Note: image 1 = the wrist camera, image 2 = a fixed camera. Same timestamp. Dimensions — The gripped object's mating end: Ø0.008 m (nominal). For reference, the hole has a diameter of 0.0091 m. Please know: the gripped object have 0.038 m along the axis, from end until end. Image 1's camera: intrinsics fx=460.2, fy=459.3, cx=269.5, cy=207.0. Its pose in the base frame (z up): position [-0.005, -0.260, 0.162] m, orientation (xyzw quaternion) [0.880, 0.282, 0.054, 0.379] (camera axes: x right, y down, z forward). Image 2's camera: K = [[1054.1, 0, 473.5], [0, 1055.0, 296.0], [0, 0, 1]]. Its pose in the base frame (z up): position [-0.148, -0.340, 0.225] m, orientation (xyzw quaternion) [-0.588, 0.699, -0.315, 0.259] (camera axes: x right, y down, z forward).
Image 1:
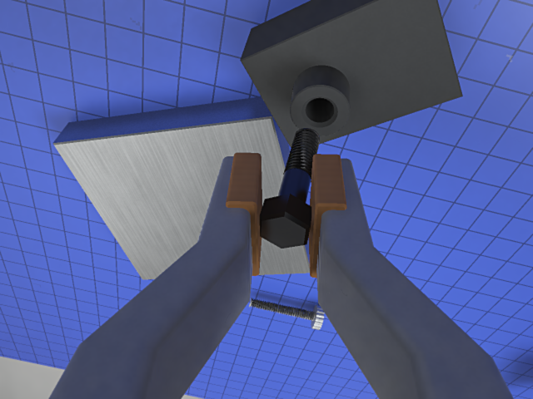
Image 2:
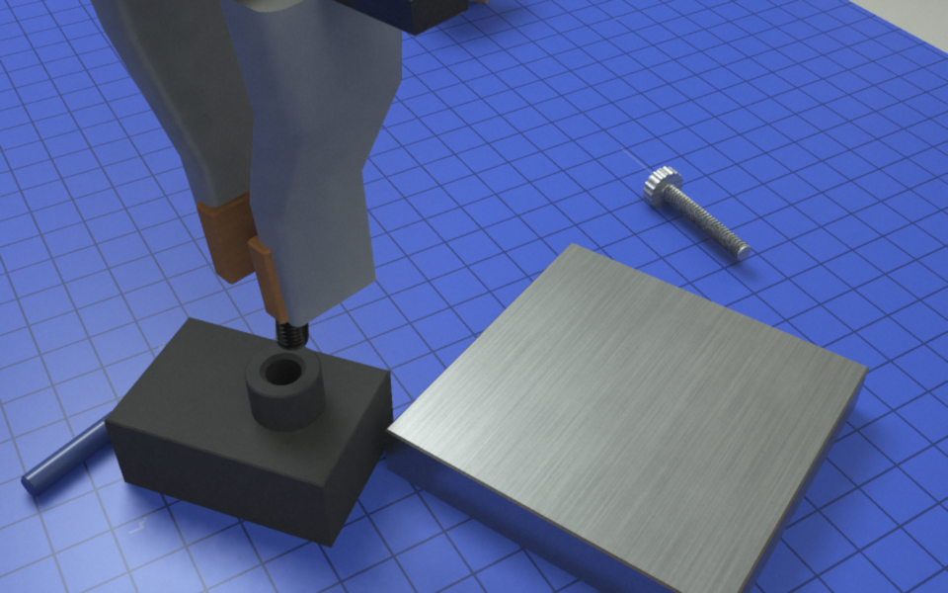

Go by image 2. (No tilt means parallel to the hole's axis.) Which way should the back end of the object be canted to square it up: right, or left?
It should be canted left.
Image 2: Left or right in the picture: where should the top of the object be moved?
Left
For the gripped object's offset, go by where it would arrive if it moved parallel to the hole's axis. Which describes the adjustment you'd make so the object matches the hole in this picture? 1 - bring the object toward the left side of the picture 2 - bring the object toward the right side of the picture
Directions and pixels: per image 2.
1
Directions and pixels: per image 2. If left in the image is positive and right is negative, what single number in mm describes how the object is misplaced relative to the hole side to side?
-3.3 mm
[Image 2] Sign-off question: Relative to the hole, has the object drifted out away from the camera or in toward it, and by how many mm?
In toward the camera, 1.7 mm
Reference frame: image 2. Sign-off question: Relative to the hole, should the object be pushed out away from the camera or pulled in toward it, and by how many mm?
Out away from the camera, 1.7 mm
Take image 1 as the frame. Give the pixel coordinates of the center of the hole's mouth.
[319, 112]
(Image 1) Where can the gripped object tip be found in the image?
[307, 137]
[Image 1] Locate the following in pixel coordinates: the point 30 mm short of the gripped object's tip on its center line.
[288, 210]
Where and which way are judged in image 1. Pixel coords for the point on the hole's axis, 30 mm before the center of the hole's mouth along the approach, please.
[314, 174]
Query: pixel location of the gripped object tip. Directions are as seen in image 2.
[292, 339]
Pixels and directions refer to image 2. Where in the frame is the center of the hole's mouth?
[282, 369]
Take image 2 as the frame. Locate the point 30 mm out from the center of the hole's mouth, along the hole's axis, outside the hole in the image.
[267, 276]
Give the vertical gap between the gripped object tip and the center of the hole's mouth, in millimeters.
11.1 mm
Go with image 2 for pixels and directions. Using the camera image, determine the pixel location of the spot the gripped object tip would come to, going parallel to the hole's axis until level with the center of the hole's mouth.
[296, 371]
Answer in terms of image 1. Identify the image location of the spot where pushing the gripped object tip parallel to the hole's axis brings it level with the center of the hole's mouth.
[309, 117]
